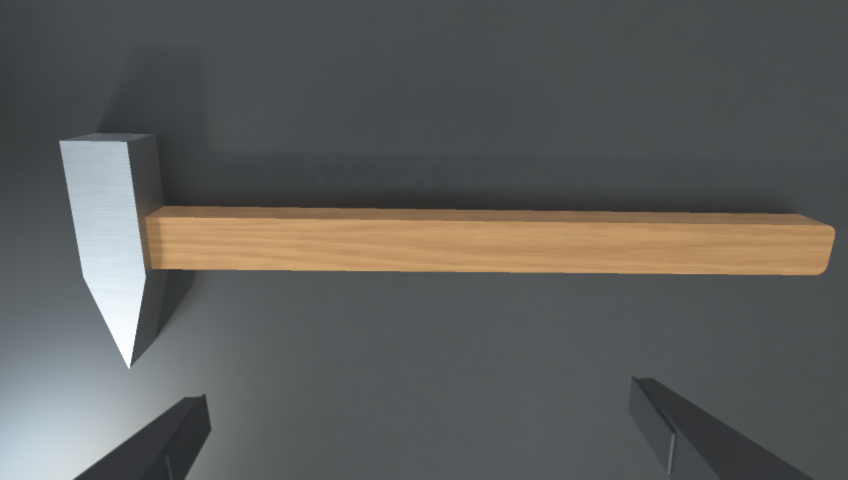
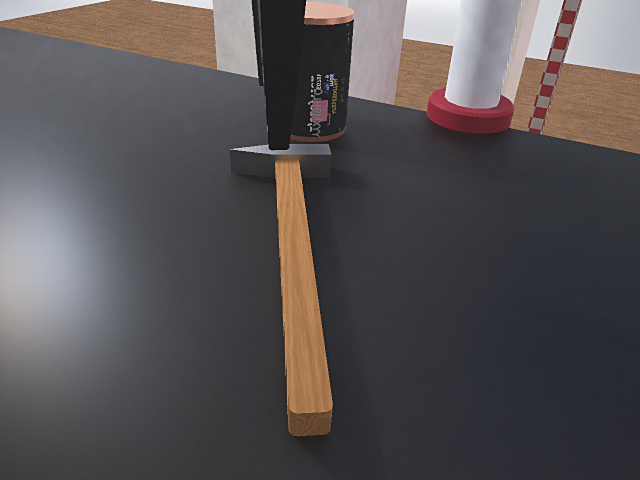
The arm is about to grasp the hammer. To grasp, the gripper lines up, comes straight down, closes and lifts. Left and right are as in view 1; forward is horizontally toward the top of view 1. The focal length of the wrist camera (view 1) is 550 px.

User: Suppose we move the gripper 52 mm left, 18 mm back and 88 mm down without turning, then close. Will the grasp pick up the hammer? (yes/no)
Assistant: no
